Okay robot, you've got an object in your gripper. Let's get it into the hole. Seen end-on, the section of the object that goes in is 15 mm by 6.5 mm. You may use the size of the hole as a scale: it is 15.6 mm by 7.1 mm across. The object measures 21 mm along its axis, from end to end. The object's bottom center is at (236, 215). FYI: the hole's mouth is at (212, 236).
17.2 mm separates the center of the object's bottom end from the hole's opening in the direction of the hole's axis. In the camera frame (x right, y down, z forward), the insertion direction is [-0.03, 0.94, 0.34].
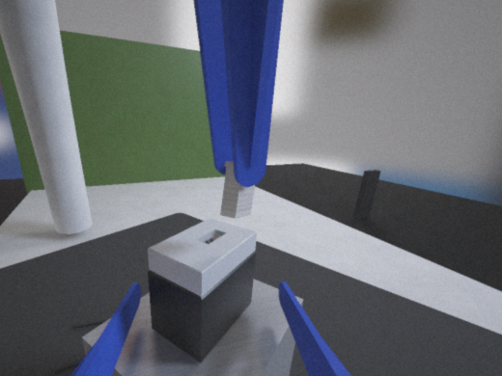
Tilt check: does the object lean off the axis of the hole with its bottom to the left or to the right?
left

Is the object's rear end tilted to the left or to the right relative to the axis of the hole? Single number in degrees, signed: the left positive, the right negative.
-5

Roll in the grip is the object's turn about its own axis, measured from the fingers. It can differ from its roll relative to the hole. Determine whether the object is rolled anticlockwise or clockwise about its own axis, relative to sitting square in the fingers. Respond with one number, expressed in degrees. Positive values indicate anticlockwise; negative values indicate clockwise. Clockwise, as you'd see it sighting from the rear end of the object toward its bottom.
25

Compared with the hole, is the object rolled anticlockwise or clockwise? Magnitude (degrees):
anticlockwise, 3 degrees

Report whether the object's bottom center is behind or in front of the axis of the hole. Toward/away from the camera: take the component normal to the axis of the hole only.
in front

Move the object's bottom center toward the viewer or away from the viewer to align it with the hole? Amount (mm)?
away, 14.5 mm

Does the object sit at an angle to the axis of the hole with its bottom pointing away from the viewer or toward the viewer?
toward

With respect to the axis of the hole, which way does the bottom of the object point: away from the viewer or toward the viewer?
toward

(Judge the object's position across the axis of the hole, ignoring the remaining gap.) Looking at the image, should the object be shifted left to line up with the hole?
Yes

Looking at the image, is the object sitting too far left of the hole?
No
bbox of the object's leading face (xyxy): [220, 211, 250, 218]
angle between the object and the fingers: 24 degrees
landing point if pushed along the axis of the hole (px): (233, 252)
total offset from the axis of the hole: 17.7 mm
